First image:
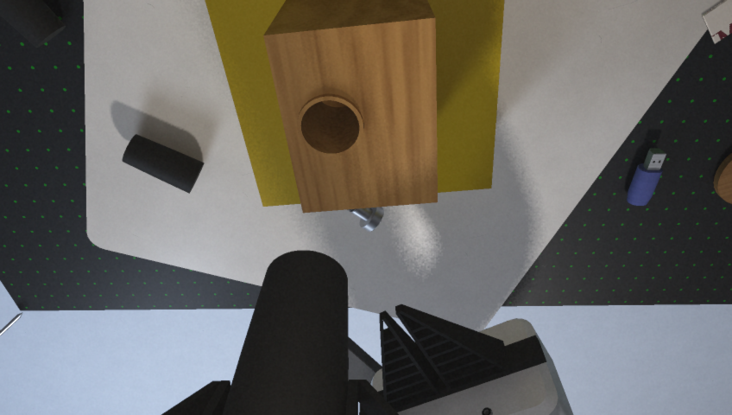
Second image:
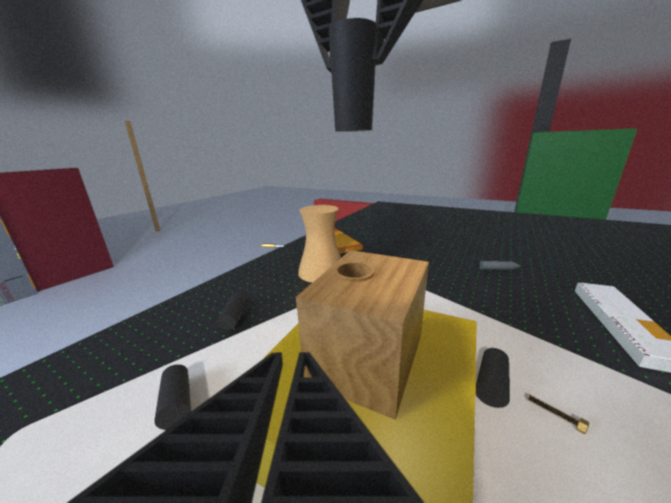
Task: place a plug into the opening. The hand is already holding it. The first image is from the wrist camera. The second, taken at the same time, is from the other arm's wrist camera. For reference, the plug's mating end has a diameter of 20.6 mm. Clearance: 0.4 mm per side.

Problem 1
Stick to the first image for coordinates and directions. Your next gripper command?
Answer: It's lined up and straight, so slide it straight in.
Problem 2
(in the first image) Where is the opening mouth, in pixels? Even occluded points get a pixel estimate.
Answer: [330, 128]
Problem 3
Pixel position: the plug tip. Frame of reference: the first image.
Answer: [306, 281]
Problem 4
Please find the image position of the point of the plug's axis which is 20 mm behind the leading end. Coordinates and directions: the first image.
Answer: [295, 354]
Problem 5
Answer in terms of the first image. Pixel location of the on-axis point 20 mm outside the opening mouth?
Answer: [326, 155]
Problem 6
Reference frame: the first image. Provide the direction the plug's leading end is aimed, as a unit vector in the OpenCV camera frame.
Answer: [0.00, -0.59, 0.81]
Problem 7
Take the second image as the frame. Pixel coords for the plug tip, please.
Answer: [353, 130]
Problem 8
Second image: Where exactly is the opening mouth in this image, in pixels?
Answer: [354, 269]
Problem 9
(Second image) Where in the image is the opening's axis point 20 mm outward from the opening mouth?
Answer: [354, 238]
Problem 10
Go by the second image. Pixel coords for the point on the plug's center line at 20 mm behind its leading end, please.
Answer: [353, 85]
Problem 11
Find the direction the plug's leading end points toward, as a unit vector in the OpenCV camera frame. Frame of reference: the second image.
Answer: [0.03, 0.93, 0.37]
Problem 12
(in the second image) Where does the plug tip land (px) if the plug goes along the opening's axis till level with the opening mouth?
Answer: [354, 269]
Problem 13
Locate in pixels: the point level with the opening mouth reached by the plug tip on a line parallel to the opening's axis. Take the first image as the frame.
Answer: [329, 128]
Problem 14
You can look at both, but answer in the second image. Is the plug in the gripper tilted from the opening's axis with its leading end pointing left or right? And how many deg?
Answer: 0°
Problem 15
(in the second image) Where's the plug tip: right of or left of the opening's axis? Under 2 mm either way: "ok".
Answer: ok
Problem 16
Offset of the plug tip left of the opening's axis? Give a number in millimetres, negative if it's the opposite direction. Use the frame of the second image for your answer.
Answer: 0.2
